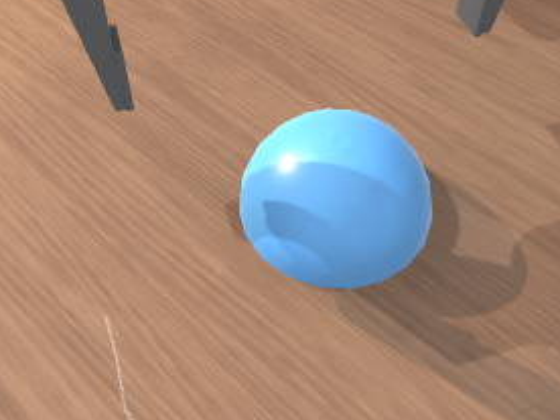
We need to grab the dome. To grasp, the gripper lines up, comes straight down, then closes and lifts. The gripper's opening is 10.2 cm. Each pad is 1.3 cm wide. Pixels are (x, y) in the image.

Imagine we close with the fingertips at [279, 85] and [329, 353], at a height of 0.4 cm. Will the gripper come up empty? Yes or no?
No
